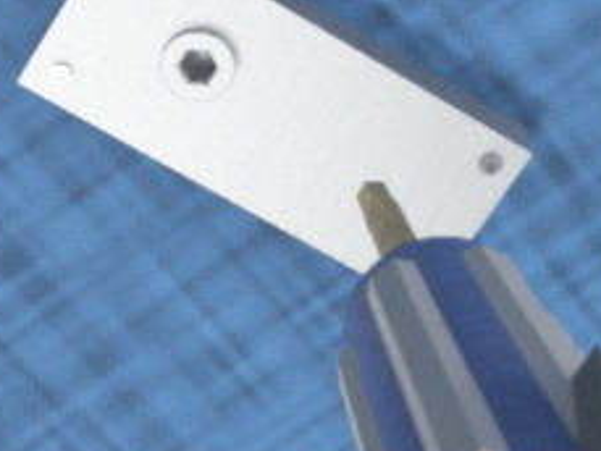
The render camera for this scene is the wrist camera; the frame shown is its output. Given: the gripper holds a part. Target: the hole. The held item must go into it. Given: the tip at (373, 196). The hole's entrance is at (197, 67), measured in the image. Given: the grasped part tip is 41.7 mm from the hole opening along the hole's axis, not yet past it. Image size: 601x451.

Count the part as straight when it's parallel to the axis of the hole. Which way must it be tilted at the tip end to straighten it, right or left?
right
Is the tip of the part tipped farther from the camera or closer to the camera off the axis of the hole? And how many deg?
farther, 11°
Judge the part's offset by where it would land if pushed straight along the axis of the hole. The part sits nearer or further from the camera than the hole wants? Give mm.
Further, 1.5 mm.
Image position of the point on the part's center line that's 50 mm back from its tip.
(424, 299)
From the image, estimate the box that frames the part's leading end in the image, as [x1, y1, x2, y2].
[356, 179, 391, 212]
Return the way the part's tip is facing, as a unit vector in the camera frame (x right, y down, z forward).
[-0.15, -0.14, 0.98]
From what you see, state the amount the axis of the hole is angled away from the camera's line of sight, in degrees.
22°
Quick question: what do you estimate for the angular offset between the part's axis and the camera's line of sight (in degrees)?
16°
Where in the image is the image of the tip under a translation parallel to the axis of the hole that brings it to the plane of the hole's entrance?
(371, 93)
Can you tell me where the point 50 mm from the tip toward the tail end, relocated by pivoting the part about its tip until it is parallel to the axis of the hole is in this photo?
(377, 370)
